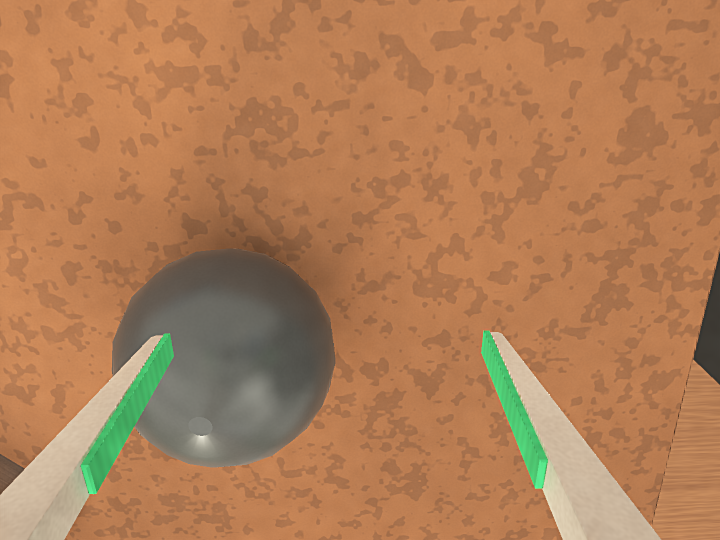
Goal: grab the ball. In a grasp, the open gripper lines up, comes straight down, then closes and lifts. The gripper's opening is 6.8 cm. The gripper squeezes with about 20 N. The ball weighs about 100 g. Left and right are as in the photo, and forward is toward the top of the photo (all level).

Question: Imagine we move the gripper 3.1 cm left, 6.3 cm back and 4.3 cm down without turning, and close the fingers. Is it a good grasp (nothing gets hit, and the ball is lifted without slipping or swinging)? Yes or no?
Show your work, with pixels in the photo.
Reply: Open fingertips: (146, 435) and (346, 432)
Their height above the table: 3.9 cm
Way in: clear.
The fingers overlap it by 1.8 cm from their tips.
They meet a corner or a slope.
That's too steep for friction to hold.
Answer: No

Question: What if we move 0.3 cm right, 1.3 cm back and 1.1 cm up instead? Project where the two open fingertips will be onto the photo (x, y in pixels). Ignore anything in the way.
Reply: (180, 425) and (502, 422)

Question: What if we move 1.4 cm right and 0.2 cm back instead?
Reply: (236, 352) and (543, 349)

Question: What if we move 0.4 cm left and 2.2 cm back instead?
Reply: (168, 424) and (456, 421)

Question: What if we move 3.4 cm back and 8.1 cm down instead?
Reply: (251, 306) and (427, 304)

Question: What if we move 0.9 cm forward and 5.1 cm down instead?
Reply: (221, 228) and (447, 226)

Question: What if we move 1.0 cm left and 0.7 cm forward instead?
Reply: (119, 316) and (436, 313)

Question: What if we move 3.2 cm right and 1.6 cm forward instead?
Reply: (316, 275) and (643, 272)
